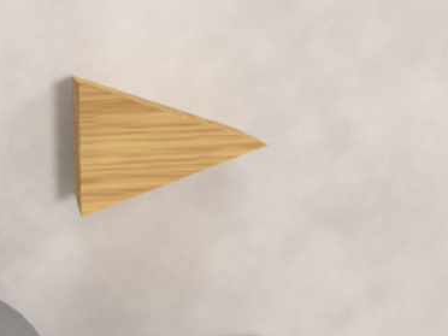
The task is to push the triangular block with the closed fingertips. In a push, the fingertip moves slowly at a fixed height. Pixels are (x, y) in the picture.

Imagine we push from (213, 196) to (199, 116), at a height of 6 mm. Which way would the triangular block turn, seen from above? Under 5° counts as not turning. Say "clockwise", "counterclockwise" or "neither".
counterclockwise

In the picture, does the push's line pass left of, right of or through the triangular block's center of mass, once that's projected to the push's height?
Right of it

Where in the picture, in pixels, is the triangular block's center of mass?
(134, 140)

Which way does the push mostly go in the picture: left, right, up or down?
up
